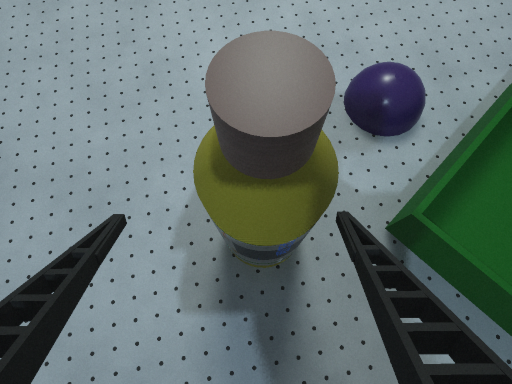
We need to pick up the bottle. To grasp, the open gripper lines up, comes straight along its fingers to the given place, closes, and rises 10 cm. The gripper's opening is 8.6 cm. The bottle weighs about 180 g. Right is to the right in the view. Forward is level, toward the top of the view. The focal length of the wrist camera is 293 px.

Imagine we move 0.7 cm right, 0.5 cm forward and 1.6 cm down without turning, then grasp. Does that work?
Yes
